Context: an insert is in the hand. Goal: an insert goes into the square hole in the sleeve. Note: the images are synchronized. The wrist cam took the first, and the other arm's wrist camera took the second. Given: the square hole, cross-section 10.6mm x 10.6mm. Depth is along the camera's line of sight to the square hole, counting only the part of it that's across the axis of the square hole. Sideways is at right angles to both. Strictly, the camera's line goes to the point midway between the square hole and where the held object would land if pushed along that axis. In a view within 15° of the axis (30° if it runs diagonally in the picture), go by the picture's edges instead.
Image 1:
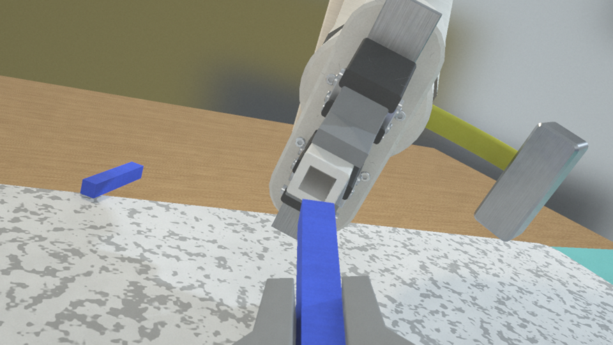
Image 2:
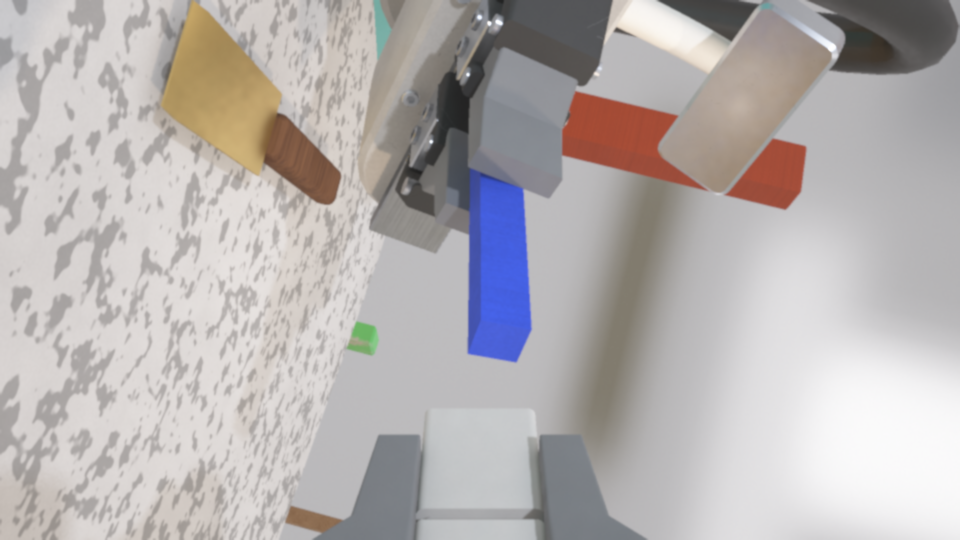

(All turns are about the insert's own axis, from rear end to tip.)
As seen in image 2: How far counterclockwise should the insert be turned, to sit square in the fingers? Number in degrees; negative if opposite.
-11.2

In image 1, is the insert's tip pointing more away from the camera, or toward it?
away

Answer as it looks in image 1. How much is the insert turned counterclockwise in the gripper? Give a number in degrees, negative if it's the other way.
-11.2
